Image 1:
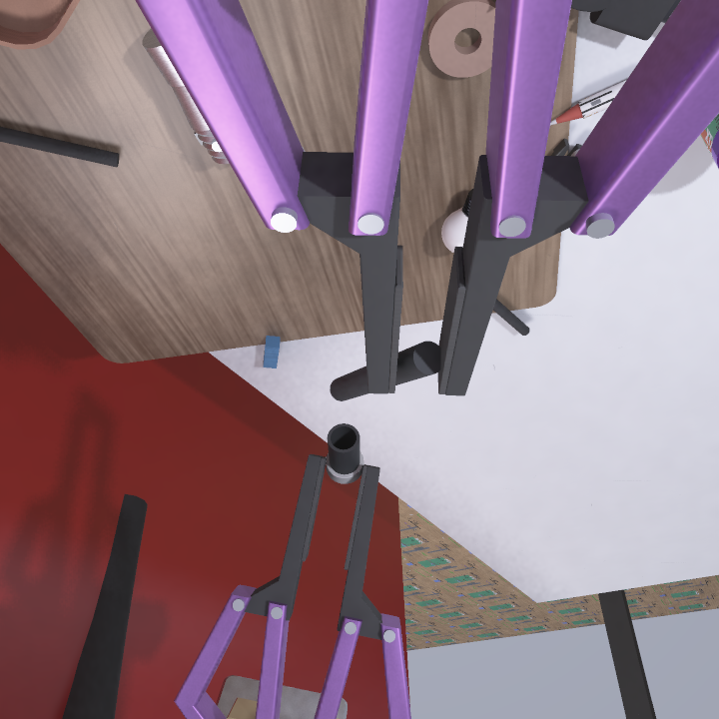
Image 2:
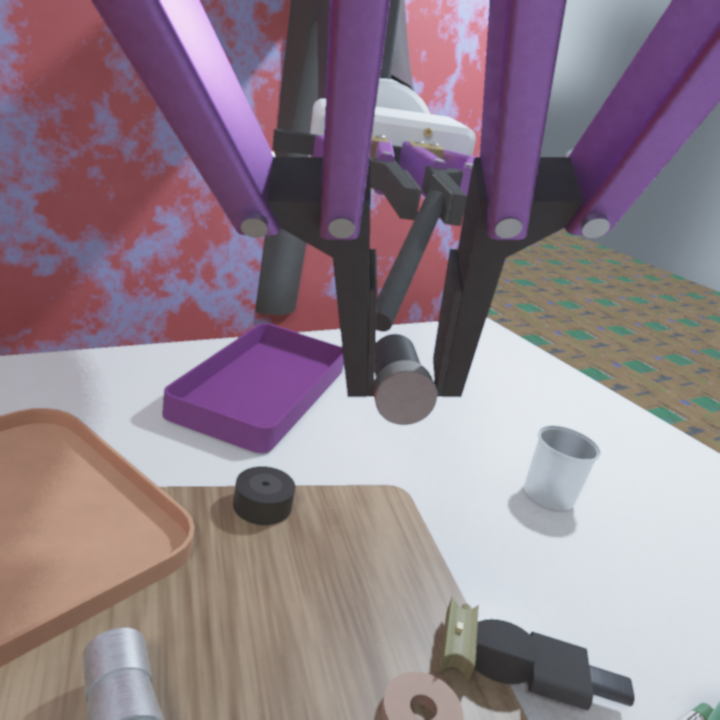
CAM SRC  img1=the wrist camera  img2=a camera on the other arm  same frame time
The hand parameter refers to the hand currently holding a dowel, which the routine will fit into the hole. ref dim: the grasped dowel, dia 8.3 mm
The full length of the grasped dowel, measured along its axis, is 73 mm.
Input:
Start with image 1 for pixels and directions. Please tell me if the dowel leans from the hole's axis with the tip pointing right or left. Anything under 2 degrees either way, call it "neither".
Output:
left
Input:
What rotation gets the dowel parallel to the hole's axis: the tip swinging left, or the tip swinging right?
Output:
right
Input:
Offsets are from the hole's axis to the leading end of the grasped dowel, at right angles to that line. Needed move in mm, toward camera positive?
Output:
3.1 mm
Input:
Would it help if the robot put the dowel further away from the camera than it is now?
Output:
No
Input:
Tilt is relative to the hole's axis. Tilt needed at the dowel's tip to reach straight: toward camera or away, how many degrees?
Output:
Toward, 26.9°
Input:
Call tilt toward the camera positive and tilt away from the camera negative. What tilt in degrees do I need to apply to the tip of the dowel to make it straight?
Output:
+26.9°
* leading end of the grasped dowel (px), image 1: [341, 389]
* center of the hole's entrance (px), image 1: [343, 437]
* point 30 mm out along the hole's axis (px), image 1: [341, 396]
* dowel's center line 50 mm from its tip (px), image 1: [394, 370]
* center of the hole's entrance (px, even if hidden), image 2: [393, 354]
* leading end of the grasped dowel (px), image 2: [379, 322]
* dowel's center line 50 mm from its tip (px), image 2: [420, 232]
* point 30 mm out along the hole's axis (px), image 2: [381, 313]
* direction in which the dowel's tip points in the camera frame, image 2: [-0.32, 0.70, -0.63]
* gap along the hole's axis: 29.8 mm
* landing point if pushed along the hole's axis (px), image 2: [390, 363]
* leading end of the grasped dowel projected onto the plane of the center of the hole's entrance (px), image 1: [343, 430]
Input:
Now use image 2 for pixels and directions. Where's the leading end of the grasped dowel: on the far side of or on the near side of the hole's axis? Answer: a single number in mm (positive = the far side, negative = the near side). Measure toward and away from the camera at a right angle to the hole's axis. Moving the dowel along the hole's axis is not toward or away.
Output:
2.8
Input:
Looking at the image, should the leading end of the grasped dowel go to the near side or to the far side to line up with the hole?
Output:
near side
